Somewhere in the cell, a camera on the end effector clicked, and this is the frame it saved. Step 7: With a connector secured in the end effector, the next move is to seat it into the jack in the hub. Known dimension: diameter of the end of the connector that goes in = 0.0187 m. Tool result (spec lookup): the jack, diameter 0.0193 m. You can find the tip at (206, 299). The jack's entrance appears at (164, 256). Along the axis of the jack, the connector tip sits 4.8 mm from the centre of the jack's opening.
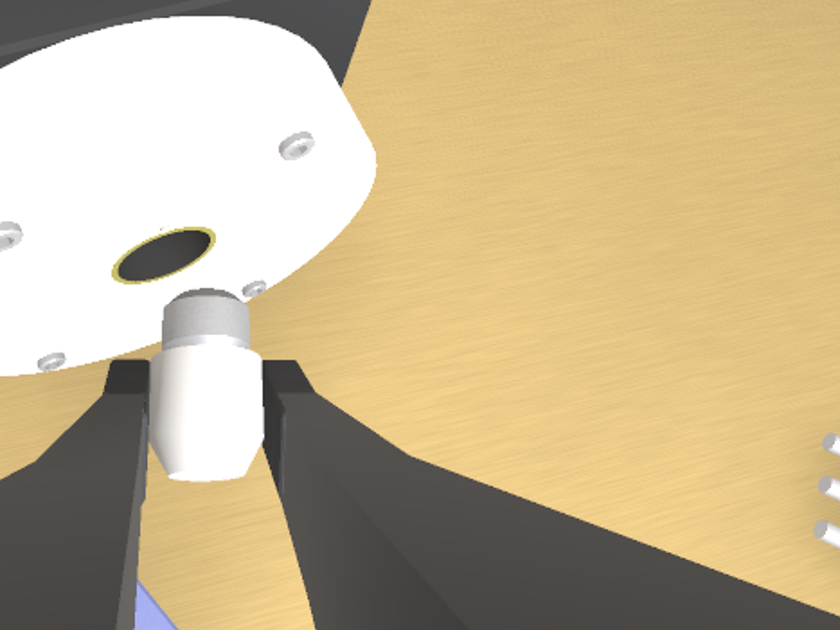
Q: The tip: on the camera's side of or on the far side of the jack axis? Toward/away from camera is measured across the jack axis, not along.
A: far side

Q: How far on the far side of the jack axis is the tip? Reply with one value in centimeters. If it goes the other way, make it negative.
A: 1.97

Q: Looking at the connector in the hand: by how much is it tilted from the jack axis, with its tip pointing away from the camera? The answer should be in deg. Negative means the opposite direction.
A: 3.5

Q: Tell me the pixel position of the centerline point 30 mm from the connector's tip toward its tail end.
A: (206, 438)

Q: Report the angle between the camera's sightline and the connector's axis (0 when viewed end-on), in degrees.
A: 69.2°

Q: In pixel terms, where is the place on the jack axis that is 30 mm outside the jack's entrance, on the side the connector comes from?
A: (222, 396)

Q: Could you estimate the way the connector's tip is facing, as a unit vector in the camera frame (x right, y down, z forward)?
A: [-0.04, -0.91, 0.42]

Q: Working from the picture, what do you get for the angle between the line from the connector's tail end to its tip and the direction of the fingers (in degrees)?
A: 58.0°

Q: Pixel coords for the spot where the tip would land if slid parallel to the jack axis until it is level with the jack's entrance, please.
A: (197, 280)

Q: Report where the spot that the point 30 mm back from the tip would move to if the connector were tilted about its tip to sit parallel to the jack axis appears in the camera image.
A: (260, 427)
